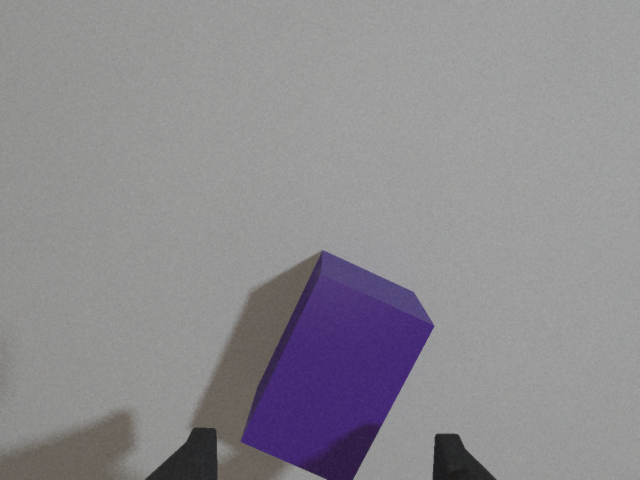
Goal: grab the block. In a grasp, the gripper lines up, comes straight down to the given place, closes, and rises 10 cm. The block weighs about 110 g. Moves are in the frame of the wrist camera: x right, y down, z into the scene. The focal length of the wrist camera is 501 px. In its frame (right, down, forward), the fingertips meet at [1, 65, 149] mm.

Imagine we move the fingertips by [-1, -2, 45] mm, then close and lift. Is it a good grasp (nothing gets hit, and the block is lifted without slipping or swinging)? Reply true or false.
true
